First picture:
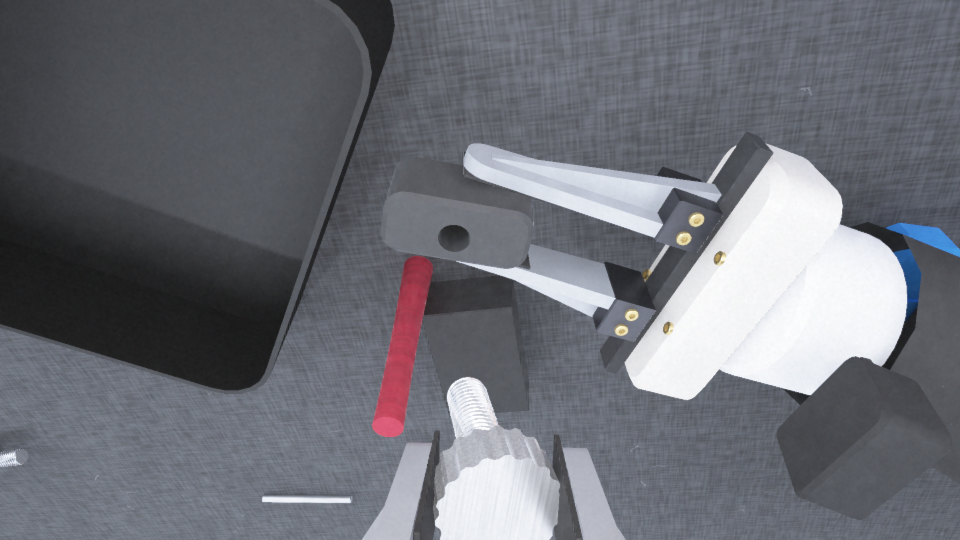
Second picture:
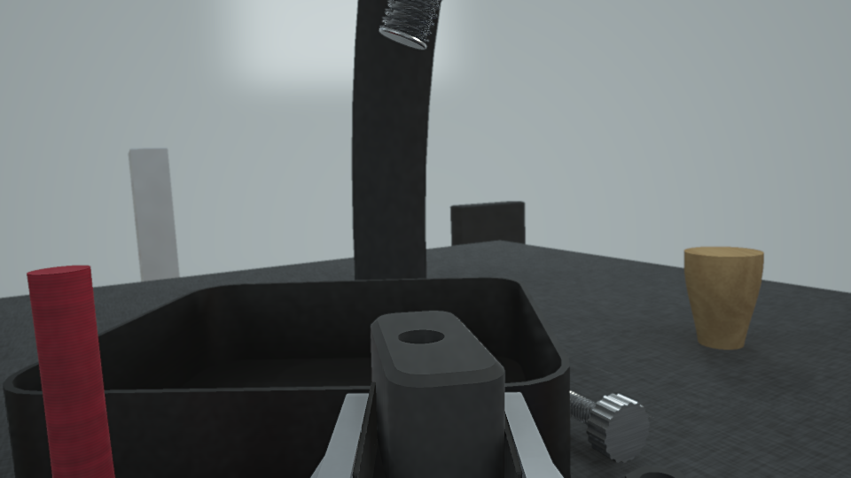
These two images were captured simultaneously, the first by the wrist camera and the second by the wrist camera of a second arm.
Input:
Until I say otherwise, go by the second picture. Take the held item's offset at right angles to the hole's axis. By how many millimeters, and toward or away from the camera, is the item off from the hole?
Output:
8.2 mm toward the camera.
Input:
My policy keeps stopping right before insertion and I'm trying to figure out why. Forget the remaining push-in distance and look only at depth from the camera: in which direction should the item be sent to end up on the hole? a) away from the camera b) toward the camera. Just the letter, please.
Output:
a
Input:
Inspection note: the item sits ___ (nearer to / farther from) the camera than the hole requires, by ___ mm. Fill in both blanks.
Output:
Nearer to, 8.2 mm
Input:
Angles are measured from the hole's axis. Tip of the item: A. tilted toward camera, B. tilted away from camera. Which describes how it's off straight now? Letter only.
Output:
B
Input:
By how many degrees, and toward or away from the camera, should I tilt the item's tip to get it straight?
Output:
5 degrees, toward the camera.
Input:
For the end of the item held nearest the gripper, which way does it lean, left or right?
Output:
right
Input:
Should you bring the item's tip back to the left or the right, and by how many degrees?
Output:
The right, 21°
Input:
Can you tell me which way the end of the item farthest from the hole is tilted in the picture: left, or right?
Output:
Right
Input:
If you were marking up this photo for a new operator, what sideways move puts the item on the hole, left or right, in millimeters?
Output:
Right, 2.6 mm
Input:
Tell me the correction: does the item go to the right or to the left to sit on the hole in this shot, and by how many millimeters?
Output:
To the right, 2.6 millimeters
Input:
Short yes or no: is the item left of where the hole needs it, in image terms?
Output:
Yes
